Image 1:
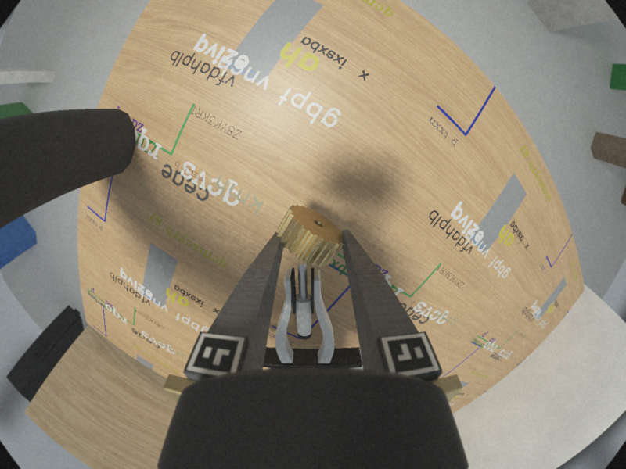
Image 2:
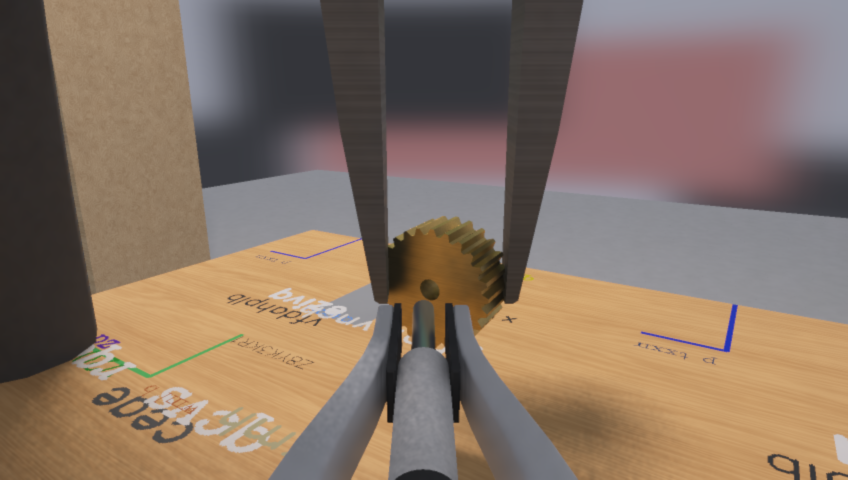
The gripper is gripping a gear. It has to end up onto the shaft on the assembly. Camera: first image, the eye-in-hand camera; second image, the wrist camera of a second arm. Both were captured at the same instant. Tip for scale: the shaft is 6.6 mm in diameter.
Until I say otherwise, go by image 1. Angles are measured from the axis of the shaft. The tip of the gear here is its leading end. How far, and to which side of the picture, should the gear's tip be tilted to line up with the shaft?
30° to the right
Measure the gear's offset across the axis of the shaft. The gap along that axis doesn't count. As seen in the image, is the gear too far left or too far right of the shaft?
Too far right
